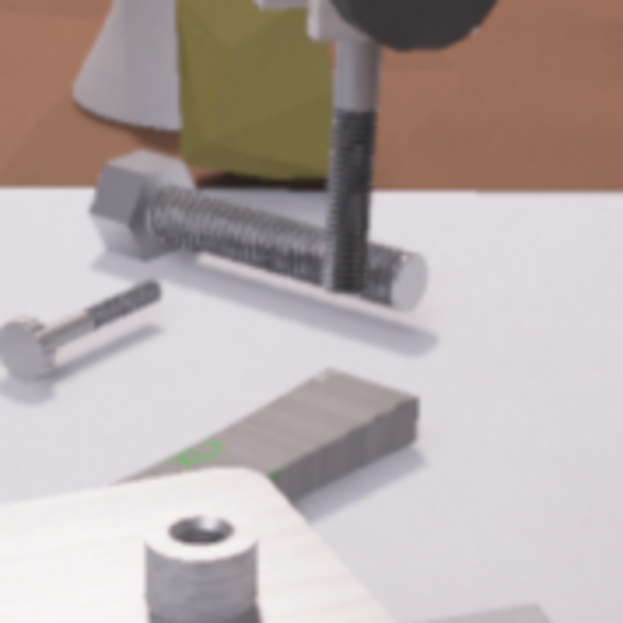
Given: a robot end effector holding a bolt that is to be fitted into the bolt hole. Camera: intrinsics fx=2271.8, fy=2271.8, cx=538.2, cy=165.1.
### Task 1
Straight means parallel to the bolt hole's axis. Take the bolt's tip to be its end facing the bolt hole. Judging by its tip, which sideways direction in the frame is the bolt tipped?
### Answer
Left
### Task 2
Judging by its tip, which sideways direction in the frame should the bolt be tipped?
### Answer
Right
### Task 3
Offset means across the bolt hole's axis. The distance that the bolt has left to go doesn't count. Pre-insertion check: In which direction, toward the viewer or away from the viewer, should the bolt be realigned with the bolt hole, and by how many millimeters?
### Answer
Away from the viewer, 3.4 mm
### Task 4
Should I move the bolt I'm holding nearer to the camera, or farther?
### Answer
I should move it farther.
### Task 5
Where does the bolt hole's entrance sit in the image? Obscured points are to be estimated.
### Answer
(201, 530)
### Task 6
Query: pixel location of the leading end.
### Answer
(344, 289)
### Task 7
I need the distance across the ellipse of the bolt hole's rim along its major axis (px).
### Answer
50
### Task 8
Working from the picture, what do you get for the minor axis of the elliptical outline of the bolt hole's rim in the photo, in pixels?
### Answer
23
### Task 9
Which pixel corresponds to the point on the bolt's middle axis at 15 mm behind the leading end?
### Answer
(355, 121)
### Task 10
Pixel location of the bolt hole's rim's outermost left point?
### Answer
(176, 530)
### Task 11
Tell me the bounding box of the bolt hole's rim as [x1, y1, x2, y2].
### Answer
[176, 519, 226, 542]
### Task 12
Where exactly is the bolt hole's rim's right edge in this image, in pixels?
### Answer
(226, 530)
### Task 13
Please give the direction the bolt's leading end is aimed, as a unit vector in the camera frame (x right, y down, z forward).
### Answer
[-0.09, 0.95, 0.29]
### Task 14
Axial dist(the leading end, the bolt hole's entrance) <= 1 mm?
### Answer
no
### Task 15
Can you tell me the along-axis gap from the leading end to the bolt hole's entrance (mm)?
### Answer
24.9
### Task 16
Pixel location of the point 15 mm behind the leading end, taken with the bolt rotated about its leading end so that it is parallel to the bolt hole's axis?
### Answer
(348, 122)
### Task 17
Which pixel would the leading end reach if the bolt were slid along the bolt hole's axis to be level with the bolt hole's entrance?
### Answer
(336, 548)
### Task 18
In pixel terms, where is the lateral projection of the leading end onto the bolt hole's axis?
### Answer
(203, 272)
